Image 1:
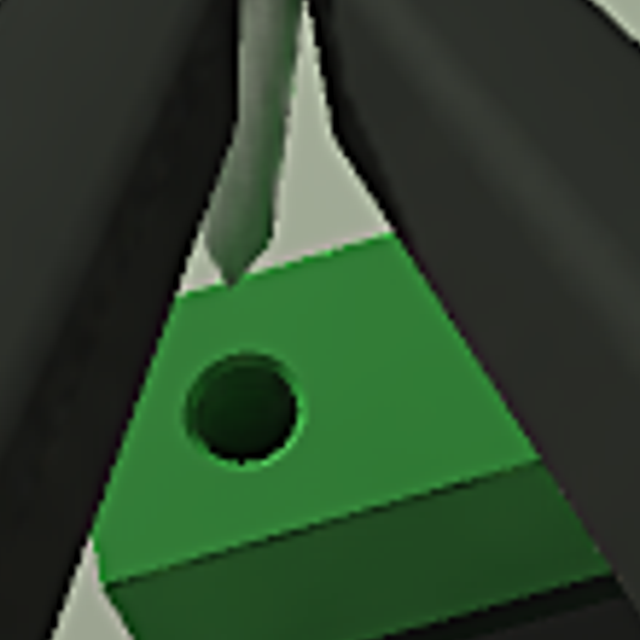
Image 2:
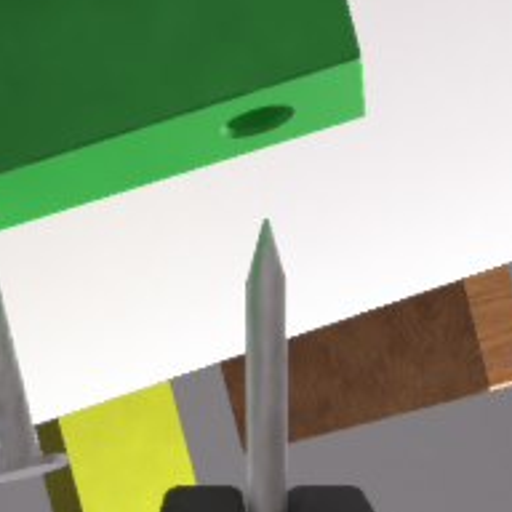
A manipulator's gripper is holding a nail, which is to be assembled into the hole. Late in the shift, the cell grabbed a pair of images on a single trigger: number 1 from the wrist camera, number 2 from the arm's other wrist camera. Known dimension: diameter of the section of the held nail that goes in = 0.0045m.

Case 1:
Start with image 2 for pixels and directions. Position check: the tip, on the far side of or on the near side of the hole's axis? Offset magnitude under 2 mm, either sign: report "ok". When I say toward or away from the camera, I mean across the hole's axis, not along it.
far side

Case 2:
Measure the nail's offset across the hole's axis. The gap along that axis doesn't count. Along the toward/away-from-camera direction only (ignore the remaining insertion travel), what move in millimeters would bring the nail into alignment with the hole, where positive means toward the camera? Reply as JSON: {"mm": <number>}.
{"mm": 4}

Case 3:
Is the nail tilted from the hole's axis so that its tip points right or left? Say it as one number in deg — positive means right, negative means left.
14

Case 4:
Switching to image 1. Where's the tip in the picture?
(230, 282)

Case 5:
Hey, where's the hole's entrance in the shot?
(244, 410)

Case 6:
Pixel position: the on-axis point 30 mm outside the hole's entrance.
(145, 193)

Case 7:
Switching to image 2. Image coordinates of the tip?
(266, 219)

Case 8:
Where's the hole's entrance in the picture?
(257, 121)

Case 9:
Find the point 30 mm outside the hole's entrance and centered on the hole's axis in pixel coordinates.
(326, 392)

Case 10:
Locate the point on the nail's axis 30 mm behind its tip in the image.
(266, 490)

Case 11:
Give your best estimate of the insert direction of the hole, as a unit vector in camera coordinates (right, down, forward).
[-0.24, -0.97, 0.03]

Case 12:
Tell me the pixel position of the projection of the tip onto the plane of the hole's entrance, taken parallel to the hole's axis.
(245, 139)

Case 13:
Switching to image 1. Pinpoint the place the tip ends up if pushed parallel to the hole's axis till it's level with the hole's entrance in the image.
(256, 344)

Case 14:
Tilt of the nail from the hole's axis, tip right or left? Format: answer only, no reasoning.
left

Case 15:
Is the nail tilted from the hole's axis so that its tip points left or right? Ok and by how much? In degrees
left, 13 deg
